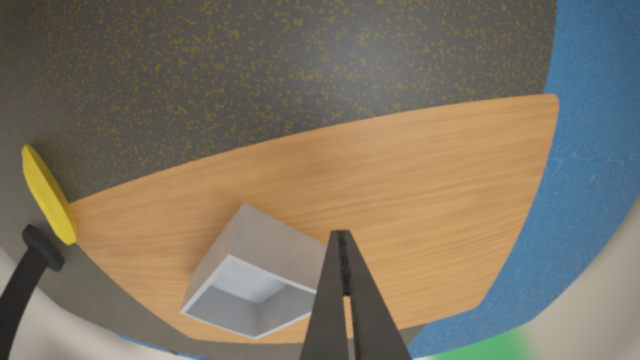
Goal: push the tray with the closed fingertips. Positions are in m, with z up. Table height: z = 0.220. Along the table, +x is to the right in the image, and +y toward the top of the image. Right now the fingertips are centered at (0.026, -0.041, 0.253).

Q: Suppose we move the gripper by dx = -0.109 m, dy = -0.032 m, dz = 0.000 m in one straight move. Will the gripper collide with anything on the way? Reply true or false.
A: true

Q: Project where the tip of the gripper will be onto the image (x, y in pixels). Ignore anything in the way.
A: (172, 261)
